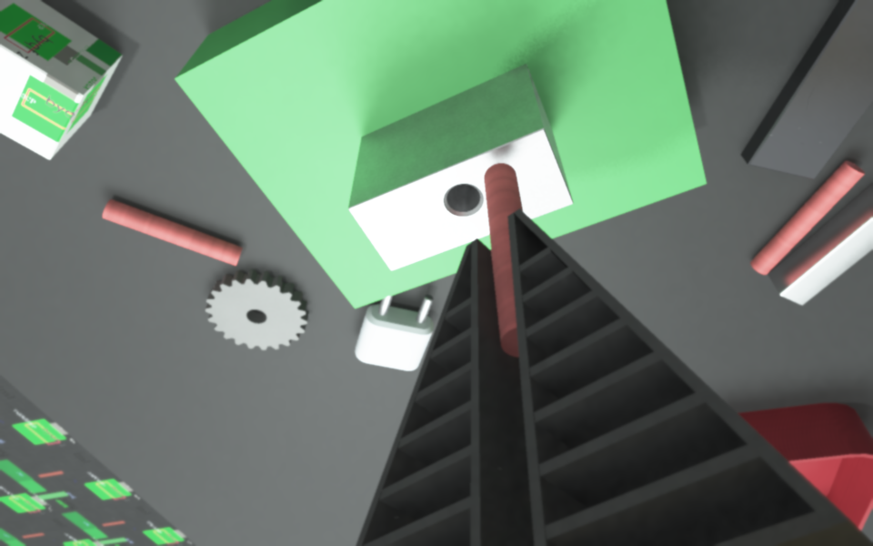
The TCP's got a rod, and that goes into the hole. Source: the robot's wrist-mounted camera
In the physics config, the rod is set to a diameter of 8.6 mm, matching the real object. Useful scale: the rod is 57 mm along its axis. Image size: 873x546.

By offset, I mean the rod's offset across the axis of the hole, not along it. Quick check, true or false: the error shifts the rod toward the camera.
True
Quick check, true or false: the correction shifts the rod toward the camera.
False
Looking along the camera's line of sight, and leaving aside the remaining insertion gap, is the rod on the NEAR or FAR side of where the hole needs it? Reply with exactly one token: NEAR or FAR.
NEAR
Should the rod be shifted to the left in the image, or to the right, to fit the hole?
It should be shifted to the left.
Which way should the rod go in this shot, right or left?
It should go left.
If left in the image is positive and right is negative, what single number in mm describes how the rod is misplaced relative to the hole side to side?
-10 mm
